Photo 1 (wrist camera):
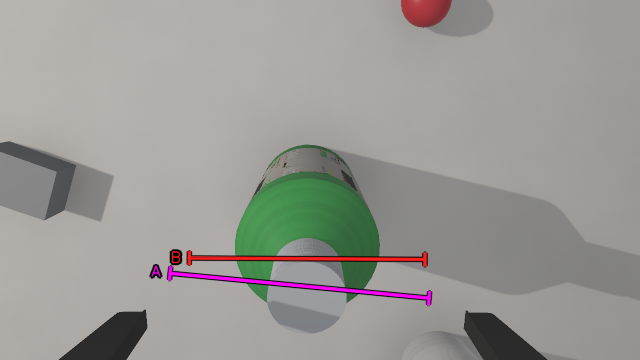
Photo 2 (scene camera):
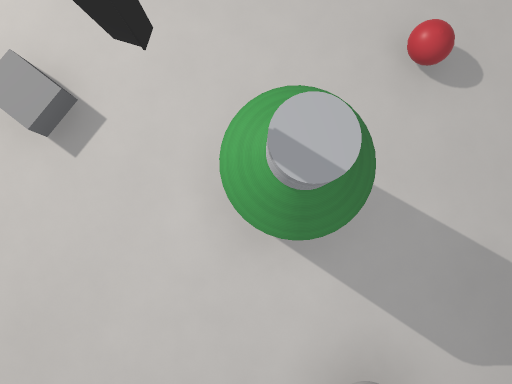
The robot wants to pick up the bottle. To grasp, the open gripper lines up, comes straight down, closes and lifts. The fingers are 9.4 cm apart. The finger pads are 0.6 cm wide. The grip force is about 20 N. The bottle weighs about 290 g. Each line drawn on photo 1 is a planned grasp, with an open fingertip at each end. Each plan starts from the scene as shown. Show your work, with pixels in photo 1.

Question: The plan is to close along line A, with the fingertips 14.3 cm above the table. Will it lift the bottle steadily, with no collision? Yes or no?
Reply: Open fingertips: (170, 273) and (429, 298)
Way in: clear.
The fingers overlap it by 0.5 cm from their tips.
Width at the pads: 2.7 cm
Once gripped, the pads press on it head-on.
Weight: about 290 g
Center of mass: (308, 218), 0.2 cm horizontally from the middle of where it's gripped
The pads can hold that.
Answer: Yes

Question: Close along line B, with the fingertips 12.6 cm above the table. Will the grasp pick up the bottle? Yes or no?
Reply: Open fingertips: (189, 257) and (424, 259)
Way in: clear.
The fingers overlap it by 2.1 cm from their tips.
Width at the pads: 2.6 cm
Once gripped, the pads press on it about 10° from head-on.
Weight: about 290 g
Center of mass: (308, 218), 0.6 cm horizontally from the middle of where it's gripped
The pads can hold that.
Answer: Yes
